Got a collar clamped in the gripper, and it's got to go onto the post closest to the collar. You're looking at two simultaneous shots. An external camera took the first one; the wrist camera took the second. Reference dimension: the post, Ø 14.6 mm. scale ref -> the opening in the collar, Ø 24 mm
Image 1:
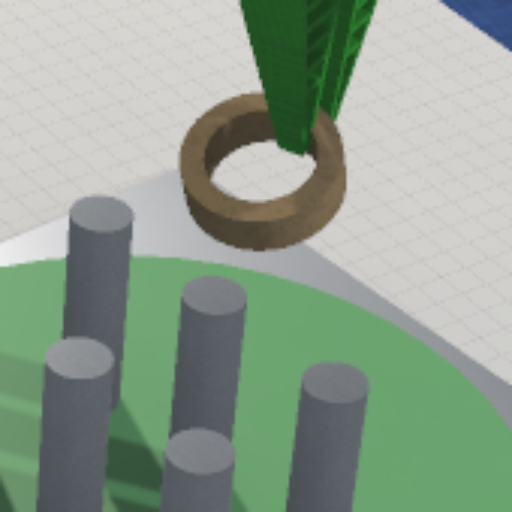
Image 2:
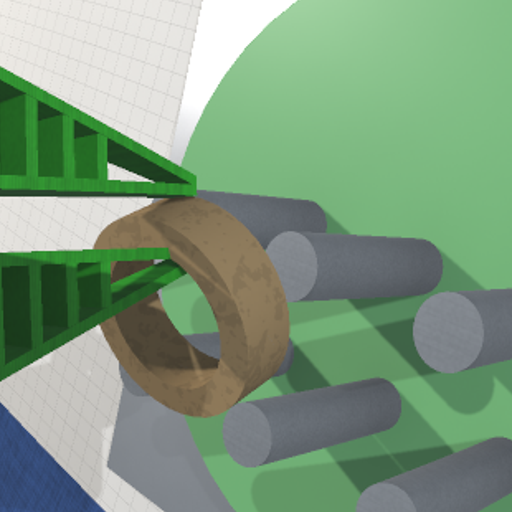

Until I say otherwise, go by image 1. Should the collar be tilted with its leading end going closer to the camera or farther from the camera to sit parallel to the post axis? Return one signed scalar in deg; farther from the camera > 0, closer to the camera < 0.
-19
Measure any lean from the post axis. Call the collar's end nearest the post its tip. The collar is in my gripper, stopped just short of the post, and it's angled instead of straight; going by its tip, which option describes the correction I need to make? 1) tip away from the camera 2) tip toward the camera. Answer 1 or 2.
2
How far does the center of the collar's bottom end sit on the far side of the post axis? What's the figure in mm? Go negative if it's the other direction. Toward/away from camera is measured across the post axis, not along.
-9.4
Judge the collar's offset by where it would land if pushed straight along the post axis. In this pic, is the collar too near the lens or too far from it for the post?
Too near
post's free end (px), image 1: [214, 295]
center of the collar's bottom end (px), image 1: [266, 185]
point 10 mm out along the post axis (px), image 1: [218, 258]
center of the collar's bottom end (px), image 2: [206, 294]
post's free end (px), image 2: [289, 266]
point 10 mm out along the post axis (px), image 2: [257, 266]
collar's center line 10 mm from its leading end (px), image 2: [163, 319]
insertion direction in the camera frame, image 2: [0.74, -0.01, 0.67]
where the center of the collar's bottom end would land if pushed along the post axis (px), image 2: [336, 290]
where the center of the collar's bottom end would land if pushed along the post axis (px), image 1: [251, 324]
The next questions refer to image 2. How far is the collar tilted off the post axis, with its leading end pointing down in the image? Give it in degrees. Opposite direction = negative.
-21
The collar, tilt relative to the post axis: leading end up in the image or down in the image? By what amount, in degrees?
21° up
